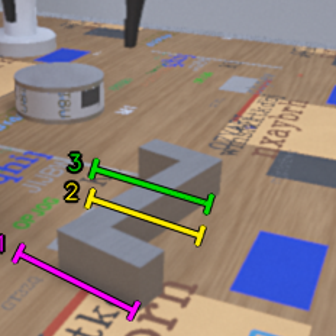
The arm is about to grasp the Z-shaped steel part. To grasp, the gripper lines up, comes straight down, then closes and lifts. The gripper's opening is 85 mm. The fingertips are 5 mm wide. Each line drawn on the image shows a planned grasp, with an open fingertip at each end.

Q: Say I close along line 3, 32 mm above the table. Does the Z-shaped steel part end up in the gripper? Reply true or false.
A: false
